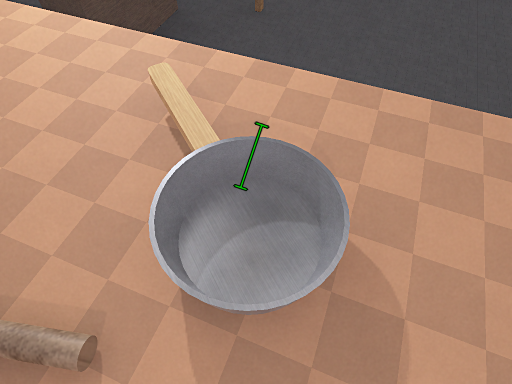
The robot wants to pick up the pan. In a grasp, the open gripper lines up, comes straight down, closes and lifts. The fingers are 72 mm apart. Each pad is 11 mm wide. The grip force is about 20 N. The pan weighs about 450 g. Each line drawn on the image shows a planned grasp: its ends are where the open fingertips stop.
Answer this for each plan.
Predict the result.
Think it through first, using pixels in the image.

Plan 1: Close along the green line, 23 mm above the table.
Open fingertips: [240, 187] and [261, 125]
Way in: clear.
The fingers overlap it by 21 mm from their tips.
Width at the pads: 9 mm
Once gripped, the pads press on it about 15° from head-on.
Weight: about 450 g
Center of mass: [243, 217], 55 mm horizontally from the middle of where it's gripped
That's more twist than the pads can resist.
Answer: It swings in the fingers, since they grip too far from its center of mass.
